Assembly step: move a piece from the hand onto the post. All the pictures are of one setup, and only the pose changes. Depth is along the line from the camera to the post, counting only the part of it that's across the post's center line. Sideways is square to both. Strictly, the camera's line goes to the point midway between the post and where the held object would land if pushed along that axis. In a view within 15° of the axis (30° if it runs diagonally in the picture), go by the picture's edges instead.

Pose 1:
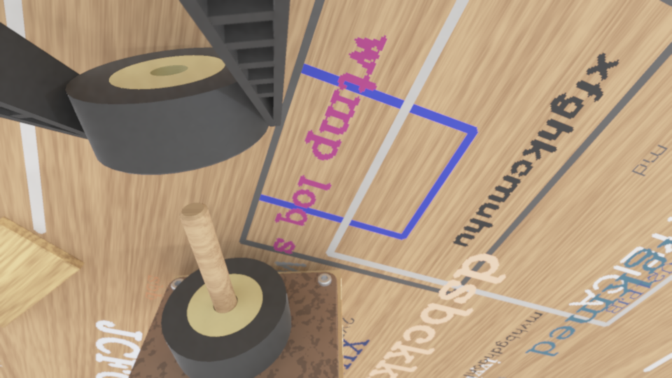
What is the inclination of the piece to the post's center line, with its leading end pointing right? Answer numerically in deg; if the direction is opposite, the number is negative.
-1
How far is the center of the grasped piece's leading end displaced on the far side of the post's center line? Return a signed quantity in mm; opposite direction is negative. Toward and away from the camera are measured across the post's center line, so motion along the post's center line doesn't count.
4.1
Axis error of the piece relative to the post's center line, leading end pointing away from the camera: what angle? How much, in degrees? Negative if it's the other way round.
-2
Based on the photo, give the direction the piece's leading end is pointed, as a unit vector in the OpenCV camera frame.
[0.04, 0.83, 0.56]

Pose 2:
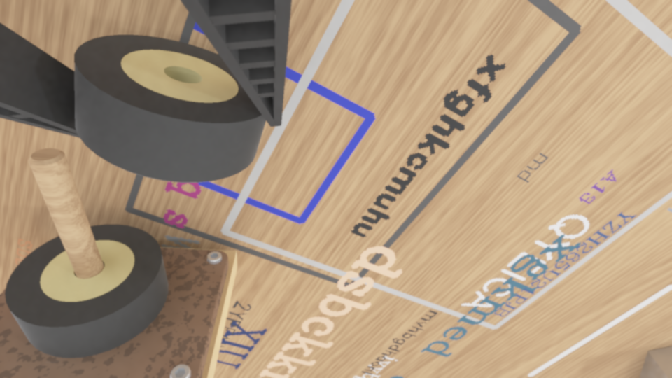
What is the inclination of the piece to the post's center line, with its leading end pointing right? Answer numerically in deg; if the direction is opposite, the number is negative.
-13
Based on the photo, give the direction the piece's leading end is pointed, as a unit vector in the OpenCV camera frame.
[-0.36, 0.77, 0.53]

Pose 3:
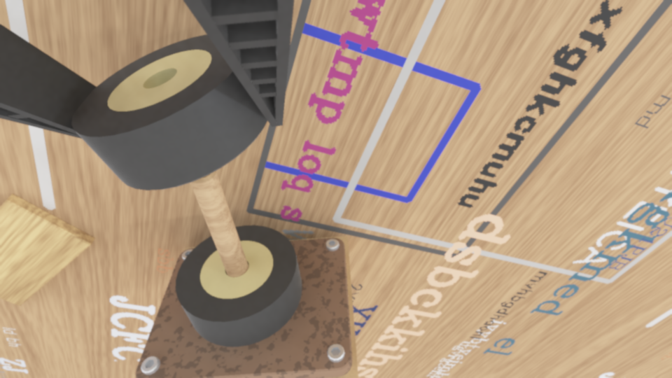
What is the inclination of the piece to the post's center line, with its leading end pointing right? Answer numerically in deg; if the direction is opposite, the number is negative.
13
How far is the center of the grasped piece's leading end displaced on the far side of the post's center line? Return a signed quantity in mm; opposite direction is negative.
-1.3
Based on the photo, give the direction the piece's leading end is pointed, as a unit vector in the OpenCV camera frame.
[0.27, 0.68, 0.68]

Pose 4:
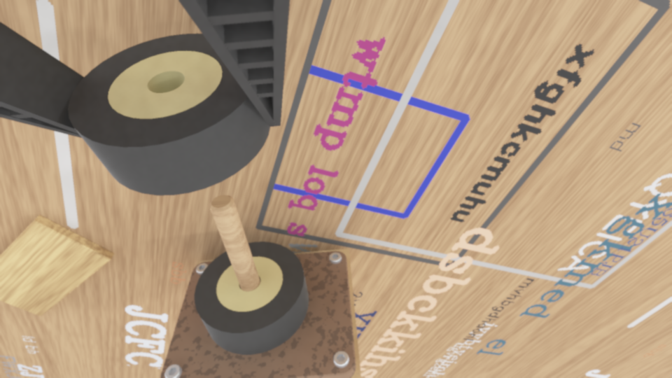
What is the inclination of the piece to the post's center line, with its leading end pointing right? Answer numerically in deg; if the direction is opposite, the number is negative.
4
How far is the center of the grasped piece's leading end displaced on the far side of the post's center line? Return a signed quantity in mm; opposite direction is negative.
-3.8
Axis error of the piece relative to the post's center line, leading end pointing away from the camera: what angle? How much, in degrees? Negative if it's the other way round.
11
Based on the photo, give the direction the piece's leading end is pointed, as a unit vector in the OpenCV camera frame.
[0.05, 0.62, 0.78]

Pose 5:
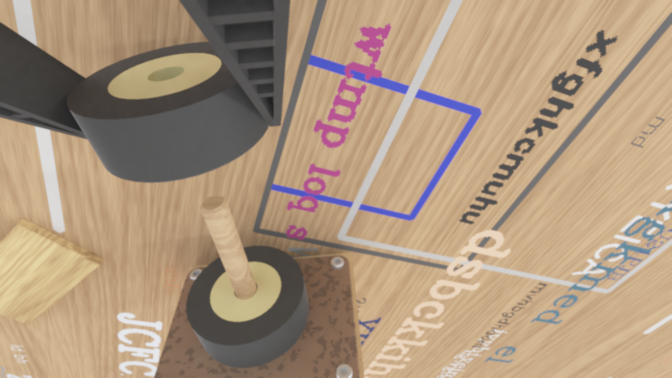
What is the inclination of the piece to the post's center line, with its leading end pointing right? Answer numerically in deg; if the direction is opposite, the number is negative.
1
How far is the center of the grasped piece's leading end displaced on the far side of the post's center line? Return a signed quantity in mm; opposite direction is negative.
2.5
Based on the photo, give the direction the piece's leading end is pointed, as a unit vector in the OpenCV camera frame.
[0.10, 0.77, 0.63]
